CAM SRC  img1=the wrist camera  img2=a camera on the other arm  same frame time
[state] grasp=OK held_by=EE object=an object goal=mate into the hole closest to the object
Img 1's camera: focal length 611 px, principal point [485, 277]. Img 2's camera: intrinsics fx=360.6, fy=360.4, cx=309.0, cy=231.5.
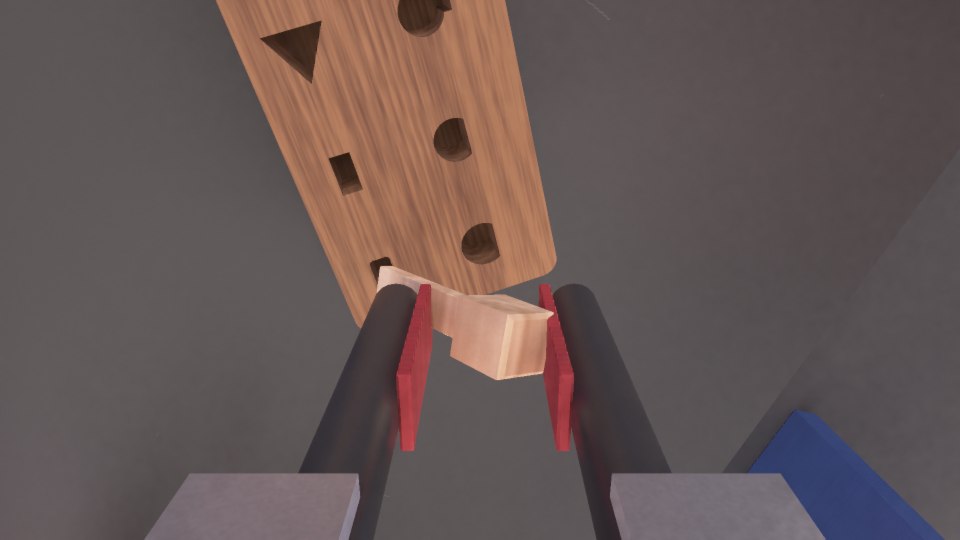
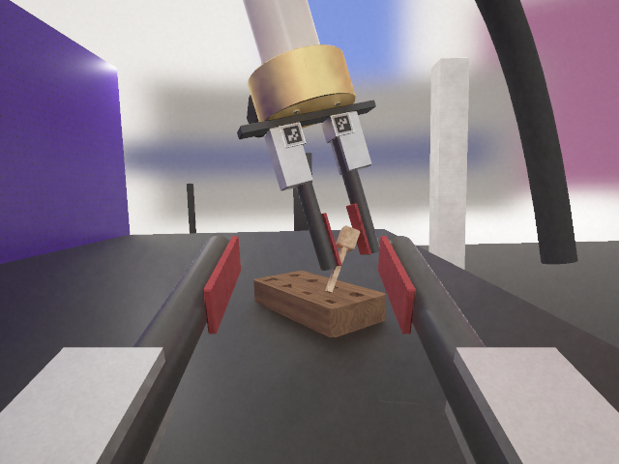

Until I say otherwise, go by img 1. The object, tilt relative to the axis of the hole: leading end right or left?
Left
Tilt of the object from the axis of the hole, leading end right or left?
Left
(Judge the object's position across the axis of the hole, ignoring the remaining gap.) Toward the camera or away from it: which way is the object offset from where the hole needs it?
Toward
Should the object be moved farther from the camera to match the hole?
Yes
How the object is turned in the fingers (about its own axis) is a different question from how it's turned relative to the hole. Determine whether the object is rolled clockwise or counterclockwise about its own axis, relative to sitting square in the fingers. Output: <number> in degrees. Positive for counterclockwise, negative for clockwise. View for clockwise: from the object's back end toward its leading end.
-12
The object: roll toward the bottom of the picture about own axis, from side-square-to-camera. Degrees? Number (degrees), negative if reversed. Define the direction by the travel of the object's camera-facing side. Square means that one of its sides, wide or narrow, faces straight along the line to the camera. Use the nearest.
+20
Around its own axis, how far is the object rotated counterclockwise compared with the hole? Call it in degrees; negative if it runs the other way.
-31
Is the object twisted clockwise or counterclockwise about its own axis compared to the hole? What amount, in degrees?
31 degrees clockwise
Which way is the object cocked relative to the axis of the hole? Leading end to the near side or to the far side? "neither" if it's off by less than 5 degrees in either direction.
Far side
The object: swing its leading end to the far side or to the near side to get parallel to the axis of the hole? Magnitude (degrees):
8 degrees to the near side
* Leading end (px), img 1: [384, 283]
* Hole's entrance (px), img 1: [385, 276]
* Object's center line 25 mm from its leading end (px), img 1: [442, 308]
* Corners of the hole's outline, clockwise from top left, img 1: [368, 262], [388, 256], [400, 288], [381, 295]
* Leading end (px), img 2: [328, 291]
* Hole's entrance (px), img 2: [330, 301]
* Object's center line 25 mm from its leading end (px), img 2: [339, 262]
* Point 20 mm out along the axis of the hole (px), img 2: [329, 275]
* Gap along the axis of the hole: 7.1 mm
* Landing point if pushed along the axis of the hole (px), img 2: [328, 300]
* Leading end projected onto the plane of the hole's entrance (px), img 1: [382, 271]
